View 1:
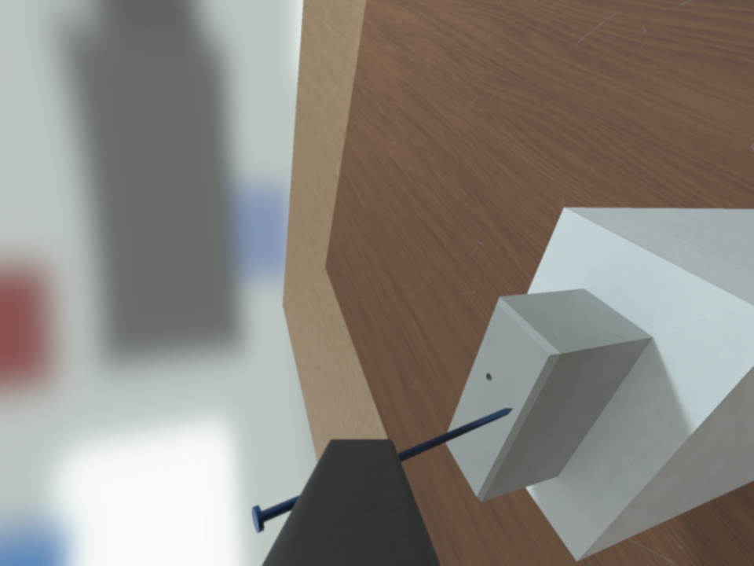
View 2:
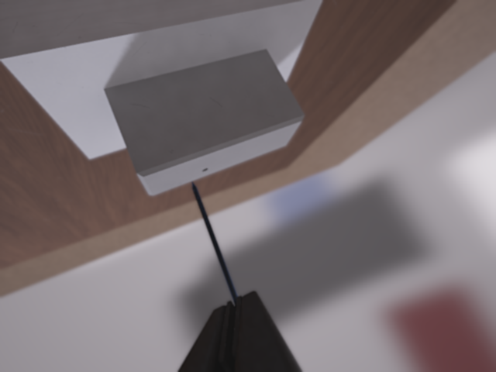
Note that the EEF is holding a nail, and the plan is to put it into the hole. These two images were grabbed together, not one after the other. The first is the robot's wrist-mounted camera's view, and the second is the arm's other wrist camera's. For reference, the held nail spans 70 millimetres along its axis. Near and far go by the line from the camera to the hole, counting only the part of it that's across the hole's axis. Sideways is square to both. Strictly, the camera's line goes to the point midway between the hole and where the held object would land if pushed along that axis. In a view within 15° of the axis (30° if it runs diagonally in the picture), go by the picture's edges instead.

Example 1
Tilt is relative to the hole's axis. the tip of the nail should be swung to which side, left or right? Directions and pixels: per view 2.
left
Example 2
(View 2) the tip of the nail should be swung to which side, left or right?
left
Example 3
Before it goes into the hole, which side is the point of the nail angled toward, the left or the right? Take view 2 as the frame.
It's angled toward the right.
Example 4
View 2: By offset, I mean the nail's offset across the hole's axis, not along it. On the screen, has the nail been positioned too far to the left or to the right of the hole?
It has been positioned too far to the left.
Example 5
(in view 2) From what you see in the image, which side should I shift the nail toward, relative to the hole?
The right
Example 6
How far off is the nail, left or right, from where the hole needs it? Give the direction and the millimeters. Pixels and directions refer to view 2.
6.5 mm left
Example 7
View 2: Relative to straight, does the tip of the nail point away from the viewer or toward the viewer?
away
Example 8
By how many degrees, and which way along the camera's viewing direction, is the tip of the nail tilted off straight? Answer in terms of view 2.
10.8° away from the camera
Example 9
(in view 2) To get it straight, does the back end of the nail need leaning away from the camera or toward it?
Away from the camera
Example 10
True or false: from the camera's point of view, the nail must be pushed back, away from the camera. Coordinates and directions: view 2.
True
